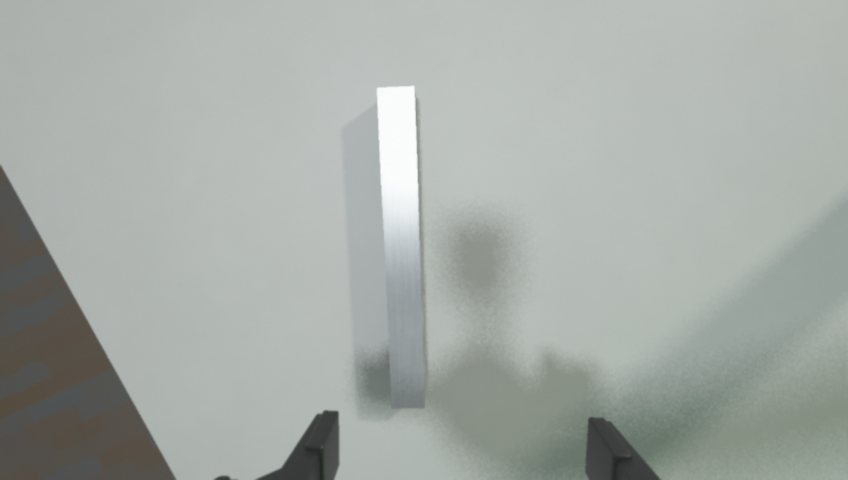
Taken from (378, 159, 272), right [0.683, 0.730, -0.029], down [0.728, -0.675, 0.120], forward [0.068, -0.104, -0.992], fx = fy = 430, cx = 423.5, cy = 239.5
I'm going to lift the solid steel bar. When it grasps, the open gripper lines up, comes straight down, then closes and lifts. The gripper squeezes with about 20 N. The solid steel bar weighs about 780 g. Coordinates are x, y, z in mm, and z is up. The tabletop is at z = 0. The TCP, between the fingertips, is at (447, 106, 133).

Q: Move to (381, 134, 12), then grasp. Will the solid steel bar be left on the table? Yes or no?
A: No
